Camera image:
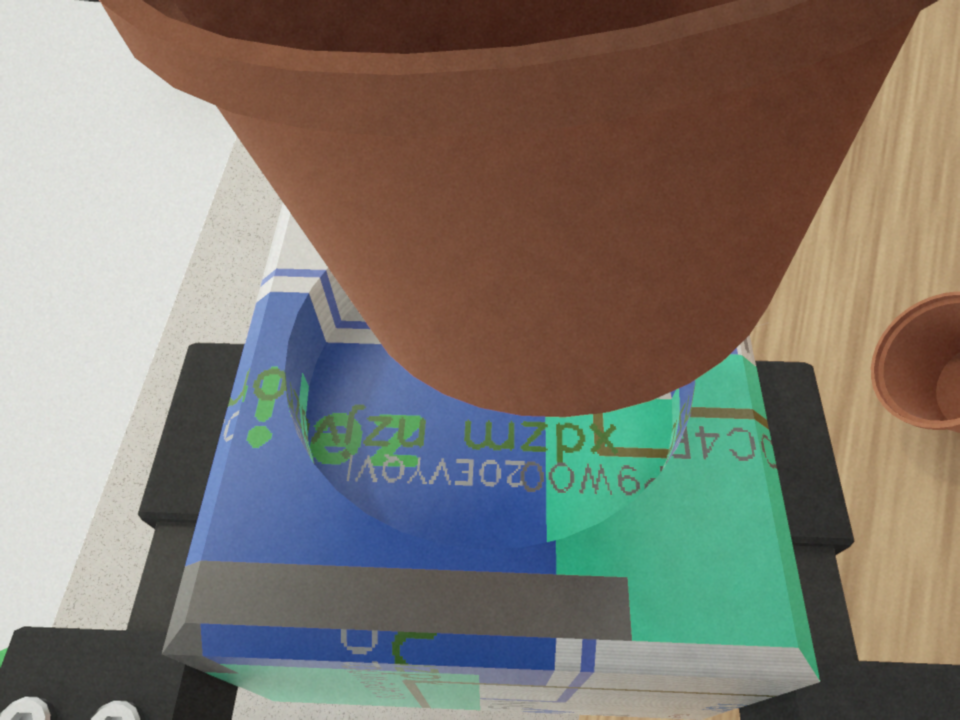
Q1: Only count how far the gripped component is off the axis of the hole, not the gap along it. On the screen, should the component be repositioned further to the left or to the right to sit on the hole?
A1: It should be repositioned further to the left.

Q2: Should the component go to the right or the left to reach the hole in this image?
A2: The left

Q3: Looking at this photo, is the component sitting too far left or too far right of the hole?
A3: It's sitting too far right.

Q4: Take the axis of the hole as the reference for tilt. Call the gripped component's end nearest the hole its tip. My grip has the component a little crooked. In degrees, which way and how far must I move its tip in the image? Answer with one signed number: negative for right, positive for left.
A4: 9°

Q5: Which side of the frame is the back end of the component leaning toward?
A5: Left

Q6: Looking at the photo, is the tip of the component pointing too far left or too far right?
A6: It's pointing too far right.

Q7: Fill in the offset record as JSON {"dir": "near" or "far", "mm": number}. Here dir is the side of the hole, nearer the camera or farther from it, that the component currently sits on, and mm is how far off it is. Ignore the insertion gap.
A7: {"dir": "near", "mm": 6}

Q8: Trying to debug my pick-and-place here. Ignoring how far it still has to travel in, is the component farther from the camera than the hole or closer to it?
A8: Closer

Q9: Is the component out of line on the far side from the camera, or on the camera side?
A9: On the camera side, 6 mm.

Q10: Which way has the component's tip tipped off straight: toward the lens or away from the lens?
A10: Toward the lens, by 3°.
